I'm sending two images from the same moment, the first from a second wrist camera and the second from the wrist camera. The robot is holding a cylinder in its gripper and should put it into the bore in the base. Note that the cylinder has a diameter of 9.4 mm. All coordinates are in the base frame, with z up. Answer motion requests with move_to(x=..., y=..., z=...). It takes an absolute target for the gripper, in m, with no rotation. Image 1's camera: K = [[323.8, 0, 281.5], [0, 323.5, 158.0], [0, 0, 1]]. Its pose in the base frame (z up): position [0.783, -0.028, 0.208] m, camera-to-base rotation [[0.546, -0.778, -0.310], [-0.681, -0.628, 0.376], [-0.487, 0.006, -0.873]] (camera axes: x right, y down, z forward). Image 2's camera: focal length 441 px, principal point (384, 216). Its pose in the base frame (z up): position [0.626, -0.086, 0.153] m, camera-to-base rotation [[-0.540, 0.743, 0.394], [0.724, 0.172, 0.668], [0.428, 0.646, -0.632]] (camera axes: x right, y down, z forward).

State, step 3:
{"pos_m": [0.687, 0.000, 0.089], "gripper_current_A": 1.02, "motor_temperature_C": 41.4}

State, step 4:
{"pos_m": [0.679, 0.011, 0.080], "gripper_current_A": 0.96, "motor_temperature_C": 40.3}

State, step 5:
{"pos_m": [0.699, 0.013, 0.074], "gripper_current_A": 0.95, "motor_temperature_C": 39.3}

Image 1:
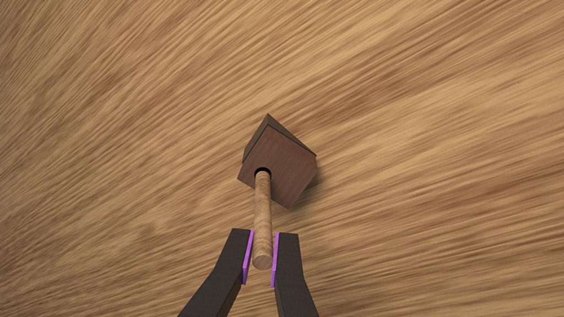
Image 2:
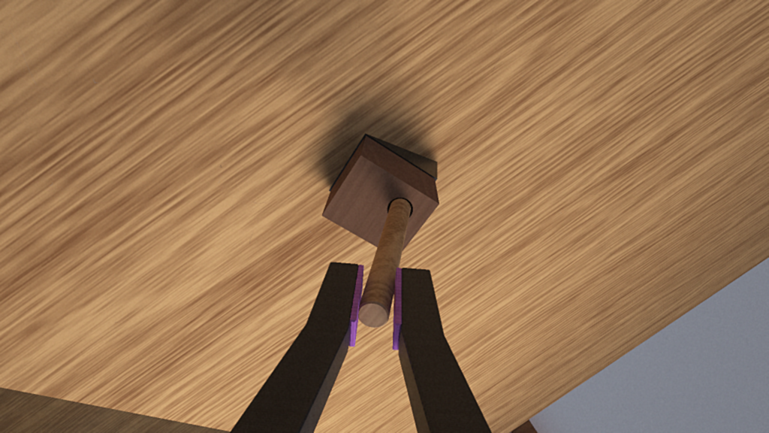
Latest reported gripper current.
0.95 A
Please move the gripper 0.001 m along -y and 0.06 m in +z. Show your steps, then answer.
Now at [0.699, 0.013, 0.074]
Move by [0.000, -0.001, 0.060]
x: 0.699 + 0.000 = 0.699
y: 0.013 - 0.001 = 0.012
z: 0.074 + 0.060 = 0.134
Final answer: move_to(x=0.699, y=0.012, z=0.134)
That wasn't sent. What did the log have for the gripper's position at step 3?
[0.687, 0.000, 0.089]
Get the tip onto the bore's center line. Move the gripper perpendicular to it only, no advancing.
move_to(x=0.700, y=0.013, z=0.074)
